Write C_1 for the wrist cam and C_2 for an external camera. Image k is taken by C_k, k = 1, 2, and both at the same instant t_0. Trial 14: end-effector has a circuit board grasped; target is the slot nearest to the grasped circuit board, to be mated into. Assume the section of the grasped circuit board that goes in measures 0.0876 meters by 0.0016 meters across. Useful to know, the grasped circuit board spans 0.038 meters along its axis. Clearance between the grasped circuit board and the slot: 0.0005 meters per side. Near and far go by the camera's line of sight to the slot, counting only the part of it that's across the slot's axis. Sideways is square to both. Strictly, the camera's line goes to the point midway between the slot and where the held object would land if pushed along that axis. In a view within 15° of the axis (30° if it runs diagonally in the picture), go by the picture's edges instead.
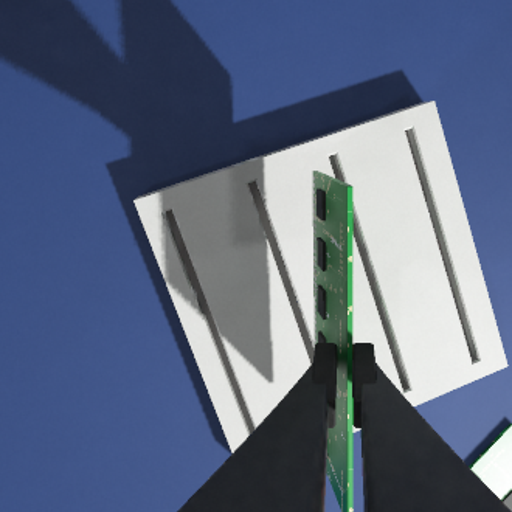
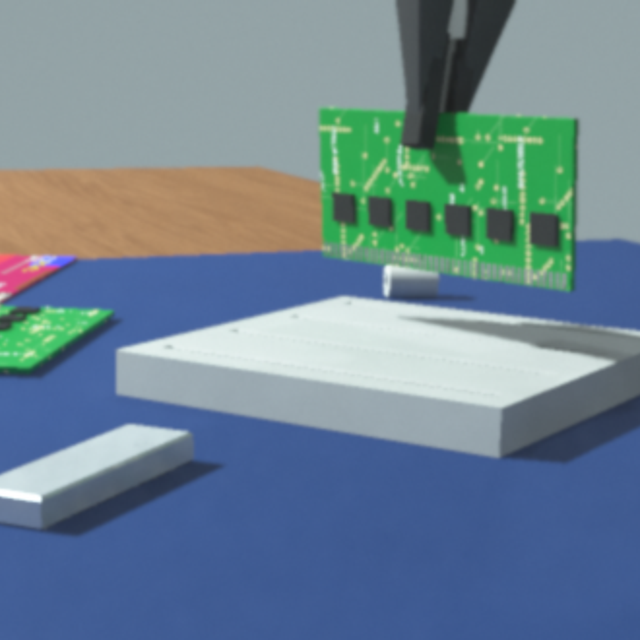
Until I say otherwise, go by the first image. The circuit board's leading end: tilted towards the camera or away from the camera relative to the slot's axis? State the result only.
towards

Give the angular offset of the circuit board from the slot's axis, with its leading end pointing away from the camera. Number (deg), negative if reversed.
-2

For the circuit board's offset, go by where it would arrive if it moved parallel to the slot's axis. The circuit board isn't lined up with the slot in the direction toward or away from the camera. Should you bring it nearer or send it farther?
Farther

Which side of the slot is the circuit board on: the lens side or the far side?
the lens side

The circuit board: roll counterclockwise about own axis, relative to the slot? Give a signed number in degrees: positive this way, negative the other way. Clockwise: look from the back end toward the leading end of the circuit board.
-17

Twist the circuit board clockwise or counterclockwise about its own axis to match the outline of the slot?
counterclockwise
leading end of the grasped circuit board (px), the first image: [316, 312]
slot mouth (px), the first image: [295, 306]
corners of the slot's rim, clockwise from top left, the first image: [249, 187], [257, 184], [337, 416], [330, 419]
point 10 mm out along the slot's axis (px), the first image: [299, 316]
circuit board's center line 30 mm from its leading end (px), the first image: [341, 350]
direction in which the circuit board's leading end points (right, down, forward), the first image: [-0.26, -0.14, 0.95]
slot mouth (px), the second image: [440, 334]
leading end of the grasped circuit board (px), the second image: [439, 272]
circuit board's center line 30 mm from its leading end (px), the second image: [438, 148]
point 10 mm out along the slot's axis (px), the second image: [442, 294]
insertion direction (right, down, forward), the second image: [-0.02, 0.95, 0.32]
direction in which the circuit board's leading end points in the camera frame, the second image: [0.03, 0.94, 0.33]
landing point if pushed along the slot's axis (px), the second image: [436, 337]
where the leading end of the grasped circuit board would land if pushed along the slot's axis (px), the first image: [307, 296]

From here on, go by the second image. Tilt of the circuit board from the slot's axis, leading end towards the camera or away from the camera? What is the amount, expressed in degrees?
away, 1°

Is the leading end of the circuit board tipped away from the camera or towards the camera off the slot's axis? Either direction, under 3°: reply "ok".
ok
